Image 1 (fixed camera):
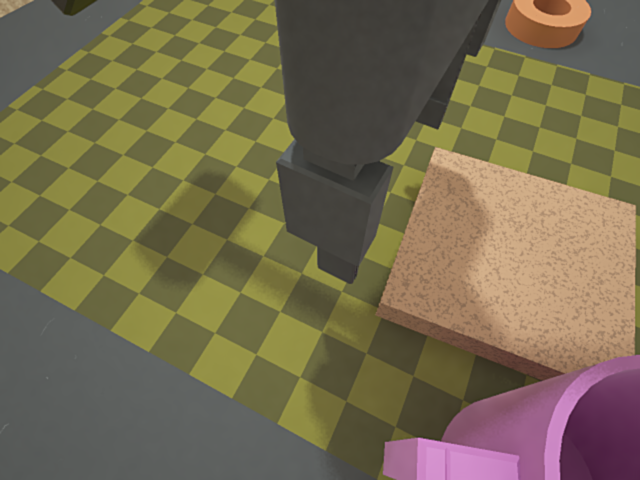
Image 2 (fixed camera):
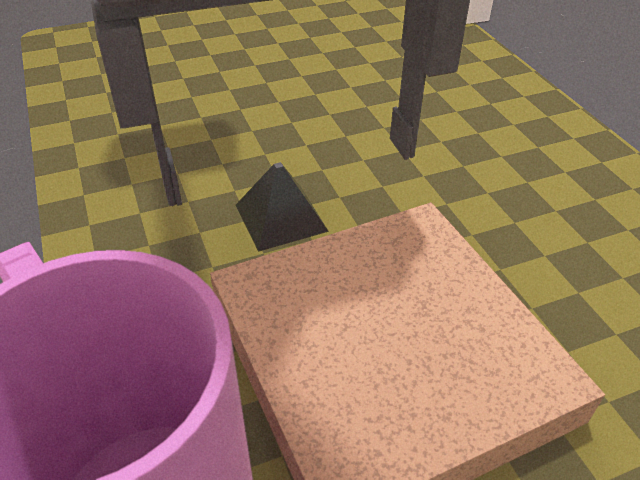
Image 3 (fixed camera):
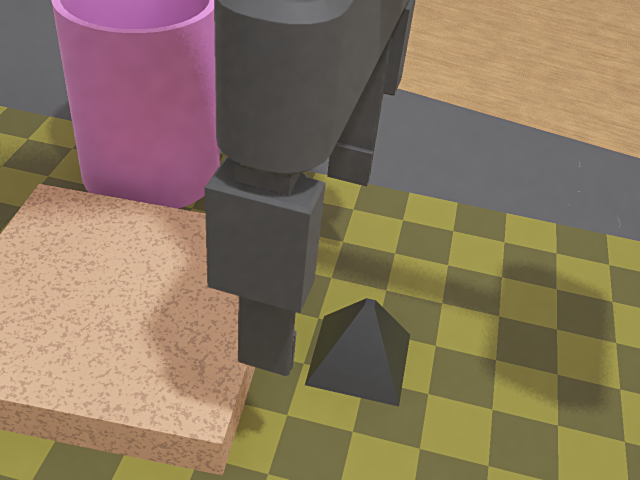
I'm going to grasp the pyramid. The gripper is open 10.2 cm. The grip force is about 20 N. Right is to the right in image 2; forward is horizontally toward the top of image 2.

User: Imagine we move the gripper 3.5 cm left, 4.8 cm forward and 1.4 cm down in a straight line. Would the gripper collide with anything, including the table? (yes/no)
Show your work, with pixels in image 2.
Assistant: Path of the gripper's tip: (292, 170) to (229, 134)
Height above the table: 5.0 cm to 3.6 cm
Nothing is in the way.
Answer: no
